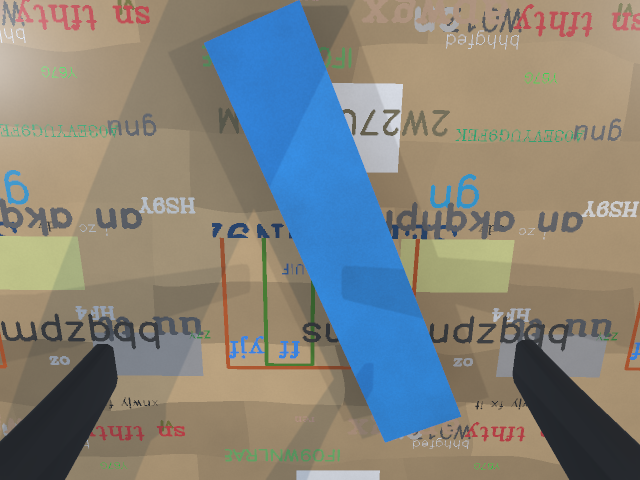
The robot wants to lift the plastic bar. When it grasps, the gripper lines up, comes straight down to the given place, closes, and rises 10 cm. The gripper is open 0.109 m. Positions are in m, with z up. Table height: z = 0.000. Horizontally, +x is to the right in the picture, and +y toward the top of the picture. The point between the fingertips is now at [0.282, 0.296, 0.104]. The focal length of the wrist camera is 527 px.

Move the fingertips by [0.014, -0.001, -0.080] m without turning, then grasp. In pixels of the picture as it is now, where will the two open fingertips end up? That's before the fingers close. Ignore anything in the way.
[217, 261] and [478, 258]

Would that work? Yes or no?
No

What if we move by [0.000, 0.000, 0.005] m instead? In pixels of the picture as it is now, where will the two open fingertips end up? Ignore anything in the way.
[108, 374] and [521, 370]

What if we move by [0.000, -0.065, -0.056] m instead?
[183, 427] and [447, 424]

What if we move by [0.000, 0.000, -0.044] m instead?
[160, 295] and [469, 293]
